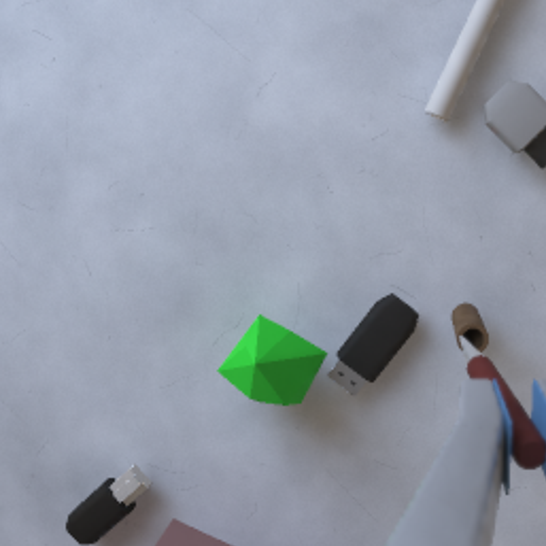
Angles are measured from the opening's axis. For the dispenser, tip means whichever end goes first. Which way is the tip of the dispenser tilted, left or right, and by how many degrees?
Left, 5 degrees
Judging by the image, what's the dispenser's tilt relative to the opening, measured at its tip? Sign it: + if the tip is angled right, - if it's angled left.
-5°
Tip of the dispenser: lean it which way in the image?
Right
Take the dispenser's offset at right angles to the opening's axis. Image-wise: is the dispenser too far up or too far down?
Too far up
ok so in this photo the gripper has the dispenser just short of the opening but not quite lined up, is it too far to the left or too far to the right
too far to the left
